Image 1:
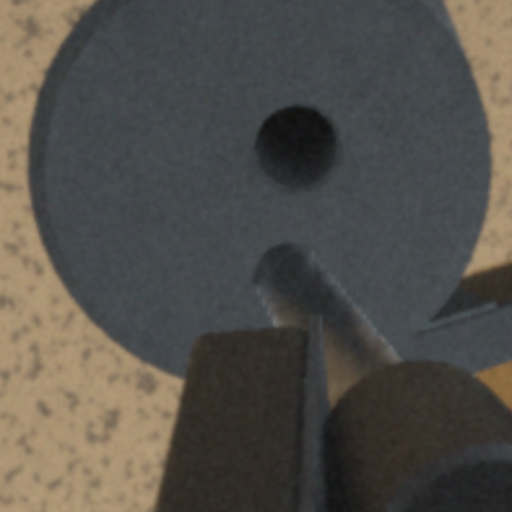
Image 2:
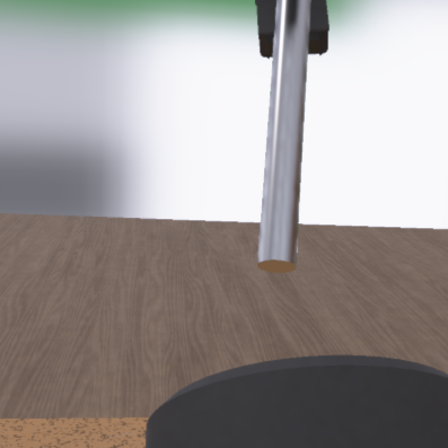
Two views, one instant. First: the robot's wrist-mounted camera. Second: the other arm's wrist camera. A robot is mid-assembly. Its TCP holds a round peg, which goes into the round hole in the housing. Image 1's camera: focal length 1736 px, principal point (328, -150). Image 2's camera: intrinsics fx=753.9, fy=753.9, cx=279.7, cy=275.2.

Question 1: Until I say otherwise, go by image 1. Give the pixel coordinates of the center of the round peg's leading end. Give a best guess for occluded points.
(288, 277)
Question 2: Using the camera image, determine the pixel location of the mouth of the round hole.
(296, 147)
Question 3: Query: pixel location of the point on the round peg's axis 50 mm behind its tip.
(412, 460)
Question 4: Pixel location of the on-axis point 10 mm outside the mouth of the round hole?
(293, 176)
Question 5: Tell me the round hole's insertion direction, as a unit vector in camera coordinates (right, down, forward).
[0.01, -0.07, 1.00]
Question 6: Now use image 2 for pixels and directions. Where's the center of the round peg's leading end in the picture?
(276, 266)
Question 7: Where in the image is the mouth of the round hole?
(327, 402)
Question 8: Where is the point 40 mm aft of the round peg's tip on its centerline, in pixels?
(292, 22)
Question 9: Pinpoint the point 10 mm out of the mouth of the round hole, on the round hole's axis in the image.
(320, 328)
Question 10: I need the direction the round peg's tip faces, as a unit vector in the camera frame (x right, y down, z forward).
[-0.06, 0.95, -0.32]
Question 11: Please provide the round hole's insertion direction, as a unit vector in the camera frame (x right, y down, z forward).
[0.05, 0.88, -0.48]
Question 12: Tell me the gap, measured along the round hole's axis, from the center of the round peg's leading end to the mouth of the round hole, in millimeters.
20.0 mm
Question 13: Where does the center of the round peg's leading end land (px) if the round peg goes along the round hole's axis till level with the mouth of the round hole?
(284, 406)
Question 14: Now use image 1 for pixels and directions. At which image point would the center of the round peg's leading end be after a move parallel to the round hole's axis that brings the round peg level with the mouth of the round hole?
(295, 206)
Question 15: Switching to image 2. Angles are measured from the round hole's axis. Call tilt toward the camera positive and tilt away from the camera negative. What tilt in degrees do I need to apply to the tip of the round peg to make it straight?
+9°
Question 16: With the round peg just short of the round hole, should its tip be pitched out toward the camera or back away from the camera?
Out toward the camera
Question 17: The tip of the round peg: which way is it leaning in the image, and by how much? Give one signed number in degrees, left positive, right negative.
7°
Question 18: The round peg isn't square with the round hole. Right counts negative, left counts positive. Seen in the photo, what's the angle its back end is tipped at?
-7°
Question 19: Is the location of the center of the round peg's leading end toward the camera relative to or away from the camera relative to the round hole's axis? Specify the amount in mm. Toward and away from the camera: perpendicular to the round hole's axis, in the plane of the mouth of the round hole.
Away, 0.5 mm
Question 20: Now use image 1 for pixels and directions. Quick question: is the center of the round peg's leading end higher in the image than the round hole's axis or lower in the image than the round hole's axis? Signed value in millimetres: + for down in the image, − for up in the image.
5.3
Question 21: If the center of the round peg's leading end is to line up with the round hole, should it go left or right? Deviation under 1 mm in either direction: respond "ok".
ok
